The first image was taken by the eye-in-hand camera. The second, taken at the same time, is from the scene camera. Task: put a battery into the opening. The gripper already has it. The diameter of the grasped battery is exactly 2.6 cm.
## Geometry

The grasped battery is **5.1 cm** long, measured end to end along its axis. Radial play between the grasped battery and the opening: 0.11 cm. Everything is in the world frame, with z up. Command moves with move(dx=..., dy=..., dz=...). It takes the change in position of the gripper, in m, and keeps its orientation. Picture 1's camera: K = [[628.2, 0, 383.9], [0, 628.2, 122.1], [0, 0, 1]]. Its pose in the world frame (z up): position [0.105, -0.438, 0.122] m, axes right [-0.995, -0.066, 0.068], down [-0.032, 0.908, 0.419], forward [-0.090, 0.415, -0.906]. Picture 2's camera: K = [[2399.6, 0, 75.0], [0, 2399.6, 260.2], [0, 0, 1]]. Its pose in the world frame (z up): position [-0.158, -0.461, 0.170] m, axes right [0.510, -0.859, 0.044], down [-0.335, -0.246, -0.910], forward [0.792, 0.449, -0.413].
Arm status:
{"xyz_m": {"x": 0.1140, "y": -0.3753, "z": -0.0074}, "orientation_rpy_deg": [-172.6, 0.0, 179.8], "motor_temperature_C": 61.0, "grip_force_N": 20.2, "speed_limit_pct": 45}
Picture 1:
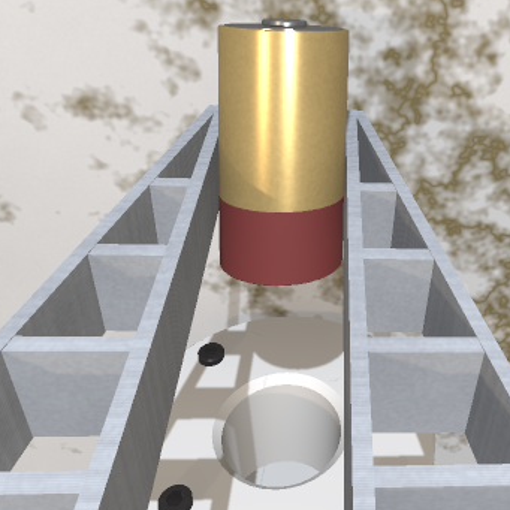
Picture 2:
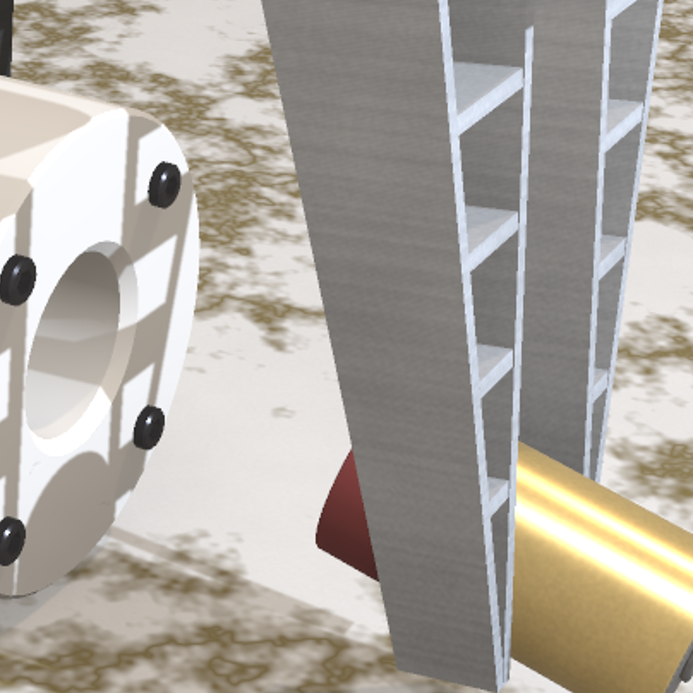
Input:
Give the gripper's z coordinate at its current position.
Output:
-0.0074 m
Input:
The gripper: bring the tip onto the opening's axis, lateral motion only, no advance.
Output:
move(dx=-0.0004, dy=0.0000, dz=0.0048)
